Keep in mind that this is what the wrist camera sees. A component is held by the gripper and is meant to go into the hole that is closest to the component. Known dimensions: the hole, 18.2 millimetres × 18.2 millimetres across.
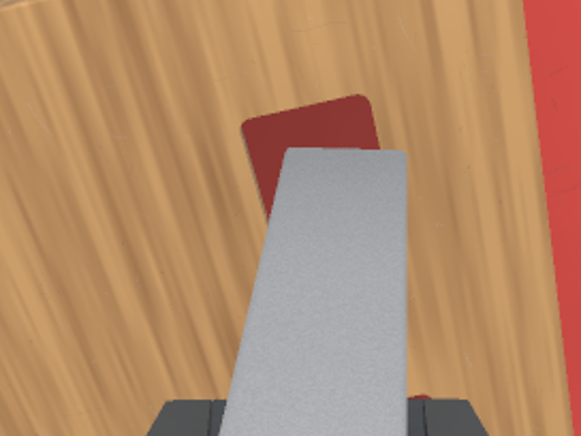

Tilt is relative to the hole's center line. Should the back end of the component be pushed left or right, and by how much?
Right, 4°

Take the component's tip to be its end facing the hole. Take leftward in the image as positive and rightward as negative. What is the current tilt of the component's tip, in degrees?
-4°

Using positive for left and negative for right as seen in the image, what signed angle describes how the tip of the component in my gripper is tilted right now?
-4°

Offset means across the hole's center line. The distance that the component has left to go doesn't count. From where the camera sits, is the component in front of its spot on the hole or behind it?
behind

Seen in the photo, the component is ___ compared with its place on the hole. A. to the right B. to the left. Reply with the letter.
A

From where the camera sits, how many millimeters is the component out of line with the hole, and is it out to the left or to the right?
3.7 mm, to the right

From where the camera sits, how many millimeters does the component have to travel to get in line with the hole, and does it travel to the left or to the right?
3.7 mm, to the left

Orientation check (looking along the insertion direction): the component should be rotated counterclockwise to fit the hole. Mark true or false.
True

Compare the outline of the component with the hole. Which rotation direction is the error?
Clockwise
